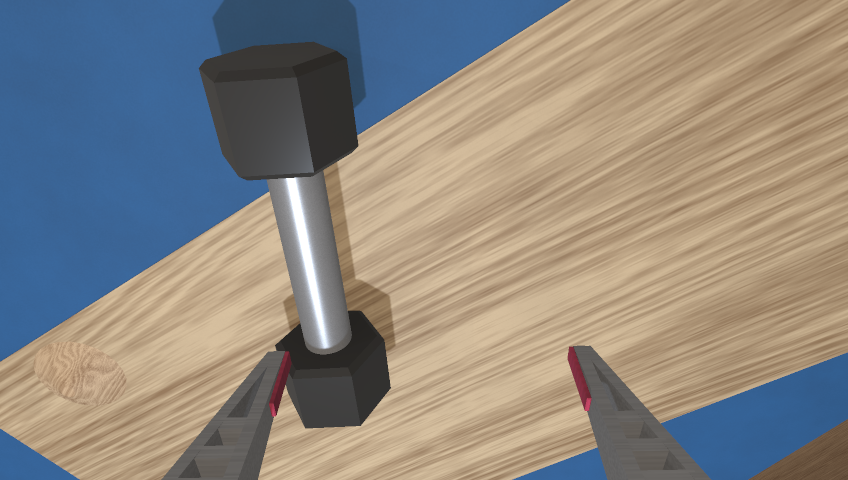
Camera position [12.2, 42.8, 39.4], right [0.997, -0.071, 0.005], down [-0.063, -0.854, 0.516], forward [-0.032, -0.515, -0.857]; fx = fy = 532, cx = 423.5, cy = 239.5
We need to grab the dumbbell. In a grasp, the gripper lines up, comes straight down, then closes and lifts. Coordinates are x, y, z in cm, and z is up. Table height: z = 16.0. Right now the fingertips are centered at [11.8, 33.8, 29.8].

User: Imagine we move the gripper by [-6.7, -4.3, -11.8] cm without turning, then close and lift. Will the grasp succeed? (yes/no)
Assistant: yes

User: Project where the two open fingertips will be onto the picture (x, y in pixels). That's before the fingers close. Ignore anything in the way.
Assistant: [220, 257] and [360, 254]
